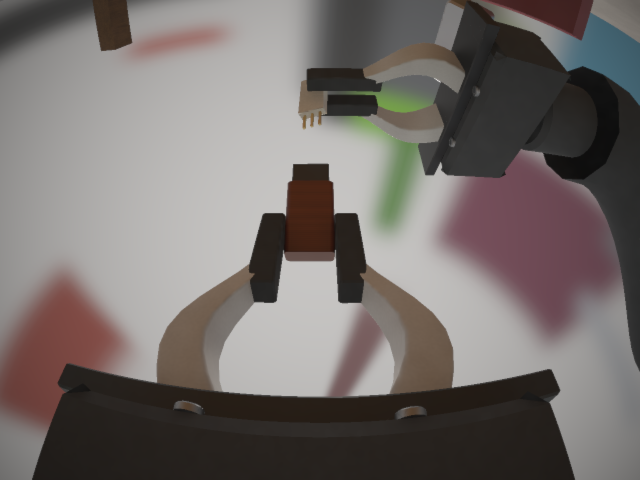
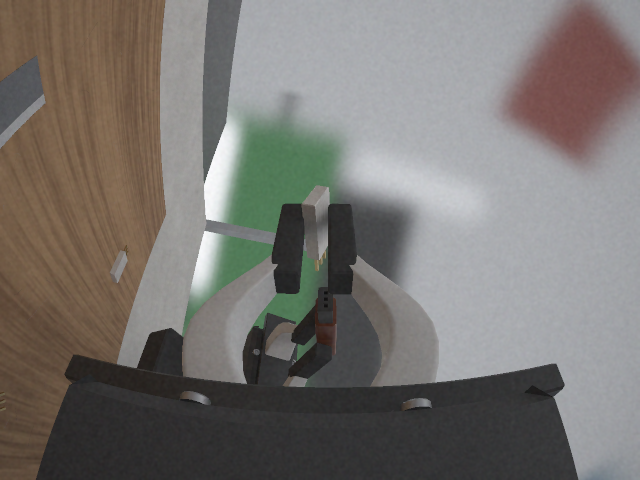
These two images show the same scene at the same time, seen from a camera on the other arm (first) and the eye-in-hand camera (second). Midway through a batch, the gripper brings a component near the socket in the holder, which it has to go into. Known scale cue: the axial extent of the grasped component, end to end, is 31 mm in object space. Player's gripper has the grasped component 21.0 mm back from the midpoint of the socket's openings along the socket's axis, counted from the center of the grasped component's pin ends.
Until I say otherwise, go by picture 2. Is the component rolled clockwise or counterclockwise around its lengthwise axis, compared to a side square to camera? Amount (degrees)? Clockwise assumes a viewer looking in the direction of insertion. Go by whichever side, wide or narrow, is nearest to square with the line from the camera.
clockwise, 25°
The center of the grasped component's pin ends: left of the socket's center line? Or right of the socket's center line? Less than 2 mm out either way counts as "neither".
neither
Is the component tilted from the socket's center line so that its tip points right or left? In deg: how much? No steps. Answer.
right, 1°
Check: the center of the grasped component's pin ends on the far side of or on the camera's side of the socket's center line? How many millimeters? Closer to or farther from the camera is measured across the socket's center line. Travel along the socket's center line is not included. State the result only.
0 mm
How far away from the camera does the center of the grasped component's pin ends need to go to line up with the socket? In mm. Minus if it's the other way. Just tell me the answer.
0
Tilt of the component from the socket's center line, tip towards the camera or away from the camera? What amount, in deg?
away, 1°
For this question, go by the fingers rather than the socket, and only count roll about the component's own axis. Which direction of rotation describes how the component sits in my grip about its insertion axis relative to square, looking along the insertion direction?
Clockwise
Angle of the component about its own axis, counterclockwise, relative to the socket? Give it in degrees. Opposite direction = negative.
-21
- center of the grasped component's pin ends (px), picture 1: [311, 126]
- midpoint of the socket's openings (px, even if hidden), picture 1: [311, 168]
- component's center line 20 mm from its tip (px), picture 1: [313, 95]
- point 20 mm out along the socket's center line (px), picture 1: [311, 130]
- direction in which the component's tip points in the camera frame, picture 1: [-0.02, 0.93, -0.38]
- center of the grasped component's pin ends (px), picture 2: [320, 263]
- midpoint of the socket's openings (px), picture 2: [325, 299]
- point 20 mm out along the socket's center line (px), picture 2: [324, 265]
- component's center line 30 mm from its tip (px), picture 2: [315, 196]
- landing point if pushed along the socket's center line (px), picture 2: [322, 298]
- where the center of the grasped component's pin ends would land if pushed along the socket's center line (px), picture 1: [310, 166]
